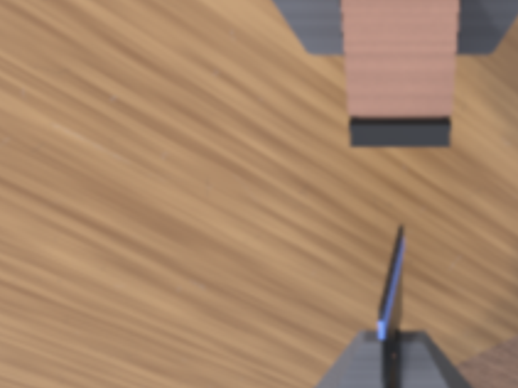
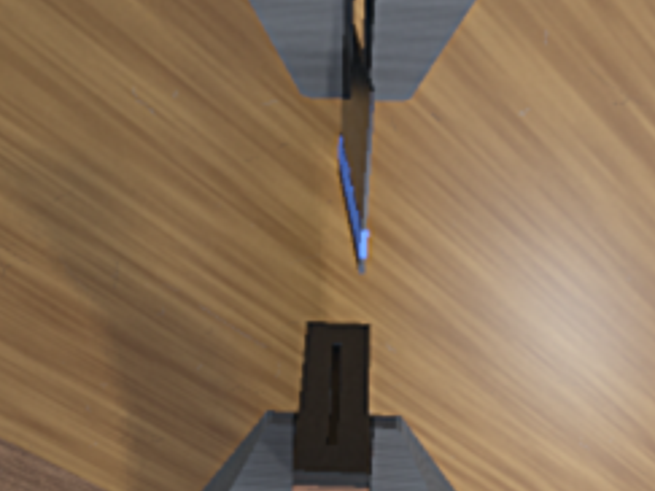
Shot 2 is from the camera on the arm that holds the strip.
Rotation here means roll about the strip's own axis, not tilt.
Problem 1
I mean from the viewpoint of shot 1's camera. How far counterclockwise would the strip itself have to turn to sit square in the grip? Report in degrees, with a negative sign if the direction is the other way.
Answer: +9.7
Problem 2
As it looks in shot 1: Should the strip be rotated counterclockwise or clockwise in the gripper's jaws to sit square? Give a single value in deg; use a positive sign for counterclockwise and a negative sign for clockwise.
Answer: +9.7
